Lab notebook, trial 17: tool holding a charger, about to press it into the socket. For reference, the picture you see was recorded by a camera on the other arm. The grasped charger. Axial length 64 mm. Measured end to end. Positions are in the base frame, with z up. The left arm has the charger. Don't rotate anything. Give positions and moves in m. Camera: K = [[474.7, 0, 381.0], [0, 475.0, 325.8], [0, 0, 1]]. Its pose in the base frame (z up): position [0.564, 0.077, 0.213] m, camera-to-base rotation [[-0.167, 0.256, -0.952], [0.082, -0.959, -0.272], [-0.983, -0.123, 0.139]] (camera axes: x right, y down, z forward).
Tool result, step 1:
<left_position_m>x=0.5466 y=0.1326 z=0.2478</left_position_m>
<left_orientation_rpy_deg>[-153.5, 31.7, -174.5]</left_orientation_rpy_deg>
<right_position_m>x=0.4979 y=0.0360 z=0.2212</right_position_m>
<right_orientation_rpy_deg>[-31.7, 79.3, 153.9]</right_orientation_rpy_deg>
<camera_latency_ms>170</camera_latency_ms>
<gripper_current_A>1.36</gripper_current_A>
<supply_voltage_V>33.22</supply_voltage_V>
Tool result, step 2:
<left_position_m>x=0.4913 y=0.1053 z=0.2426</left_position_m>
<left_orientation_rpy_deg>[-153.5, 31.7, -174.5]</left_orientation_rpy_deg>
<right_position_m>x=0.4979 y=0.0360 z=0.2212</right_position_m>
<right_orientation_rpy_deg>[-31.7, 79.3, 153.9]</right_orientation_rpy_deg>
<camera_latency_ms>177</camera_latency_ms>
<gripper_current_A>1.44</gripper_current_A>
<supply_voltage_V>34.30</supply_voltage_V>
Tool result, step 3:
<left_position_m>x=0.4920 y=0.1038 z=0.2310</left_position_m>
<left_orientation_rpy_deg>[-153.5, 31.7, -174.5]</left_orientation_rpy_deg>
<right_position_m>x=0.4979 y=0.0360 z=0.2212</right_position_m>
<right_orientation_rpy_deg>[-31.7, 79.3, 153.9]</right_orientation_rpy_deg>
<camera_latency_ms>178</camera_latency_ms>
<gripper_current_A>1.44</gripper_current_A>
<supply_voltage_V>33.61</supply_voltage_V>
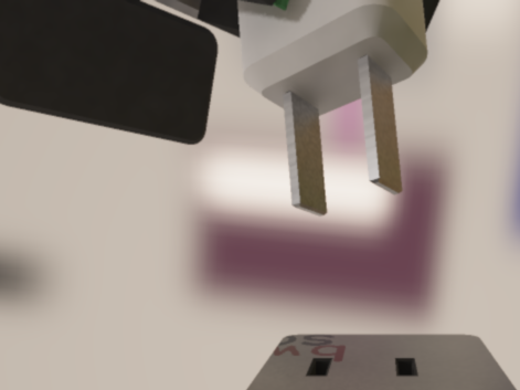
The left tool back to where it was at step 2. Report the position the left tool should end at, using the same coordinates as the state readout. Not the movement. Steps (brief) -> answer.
Now at x=0.4920 y=0.1038 z=0.2310
Move by x=-0.0007 y=0.0015 z=0.0116
x: 0.4920 - 0.0007 = 0.4913
y: 0.1038 + 0.0015 = 0.1053
z: 0.2310 + 0.0116 = 0.2426
Answer: x=0.4913 y=0.1053 z=0.2426
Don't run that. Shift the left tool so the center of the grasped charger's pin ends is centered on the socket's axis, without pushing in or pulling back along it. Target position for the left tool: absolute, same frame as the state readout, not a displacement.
x=0.4931 y=0.1040 z=0.2287
